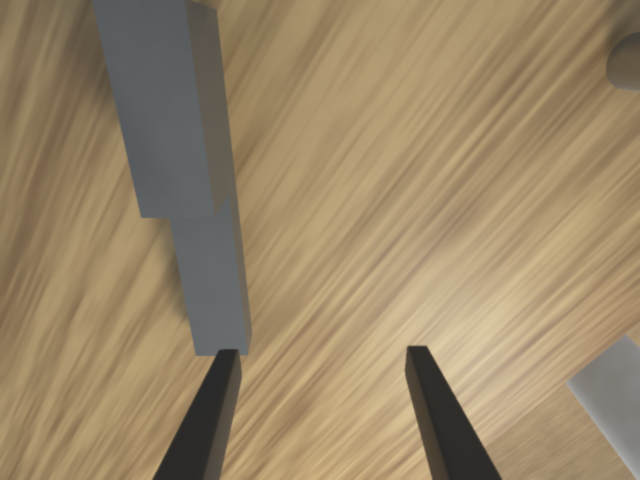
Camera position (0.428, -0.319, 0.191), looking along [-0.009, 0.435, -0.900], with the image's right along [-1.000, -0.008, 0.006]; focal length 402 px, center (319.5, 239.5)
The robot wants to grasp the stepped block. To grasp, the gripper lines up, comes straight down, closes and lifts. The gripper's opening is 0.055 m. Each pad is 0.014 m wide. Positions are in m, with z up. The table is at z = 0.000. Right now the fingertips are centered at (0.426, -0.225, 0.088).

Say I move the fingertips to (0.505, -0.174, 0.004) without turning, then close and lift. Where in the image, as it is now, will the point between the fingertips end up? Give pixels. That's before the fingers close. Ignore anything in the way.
(181, 326)

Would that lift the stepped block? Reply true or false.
false

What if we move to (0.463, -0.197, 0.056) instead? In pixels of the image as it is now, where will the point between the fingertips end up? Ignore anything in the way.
(236, 359)

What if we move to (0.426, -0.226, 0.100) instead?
(323, 387)

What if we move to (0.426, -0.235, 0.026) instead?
(321, 249)

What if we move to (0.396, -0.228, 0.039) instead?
(390, 278)
